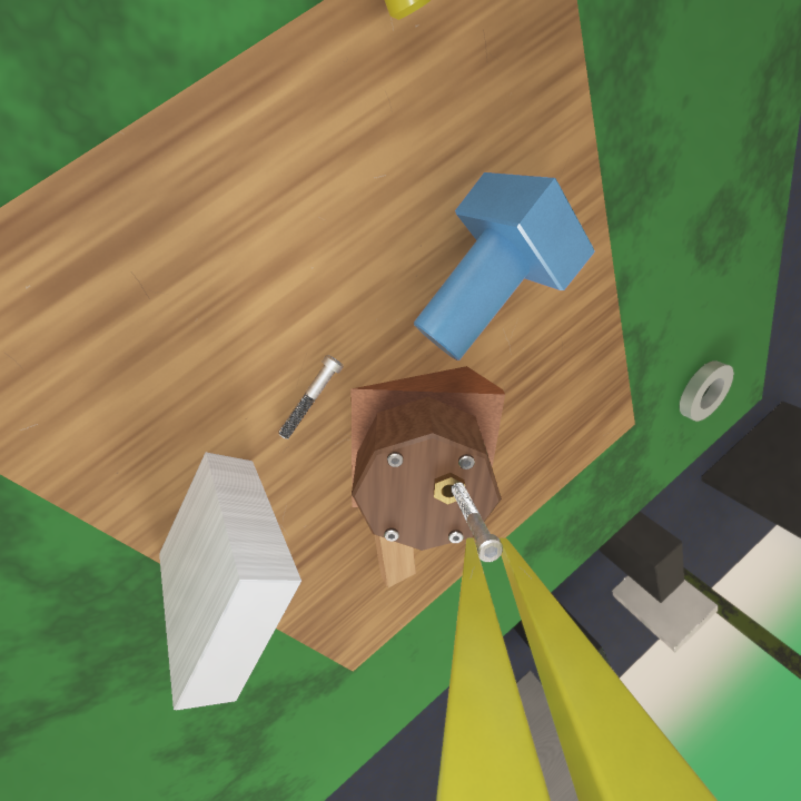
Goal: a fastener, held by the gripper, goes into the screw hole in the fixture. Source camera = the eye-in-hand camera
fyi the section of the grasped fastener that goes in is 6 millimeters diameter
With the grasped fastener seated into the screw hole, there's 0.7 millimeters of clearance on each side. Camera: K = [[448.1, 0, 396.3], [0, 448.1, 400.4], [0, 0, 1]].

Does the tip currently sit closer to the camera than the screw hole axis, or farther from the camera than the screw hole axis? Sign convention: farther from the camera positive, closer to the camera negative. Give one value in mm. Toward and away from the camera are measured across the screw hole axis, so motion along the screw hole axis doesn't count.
-2
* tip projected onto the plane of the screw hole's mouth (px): (457, 487)
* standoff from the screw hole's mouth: 1 mm
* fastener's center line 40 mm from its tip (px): (489, 548)
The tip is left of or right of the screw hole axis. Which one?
right
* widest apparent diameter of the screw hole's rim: 17 px
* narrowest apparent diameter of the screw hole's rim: 13 px
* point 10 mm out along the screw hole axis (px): (451, 506)
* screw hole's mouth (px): (449, 491)
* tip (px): (457, 488)
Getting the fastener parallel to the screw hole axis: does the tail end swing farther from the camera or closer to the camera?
farther
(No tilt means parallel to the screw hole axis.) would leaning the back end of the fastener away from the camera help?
yes
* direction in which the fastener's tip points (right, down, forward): [-0.15, -0.35, 0.92]
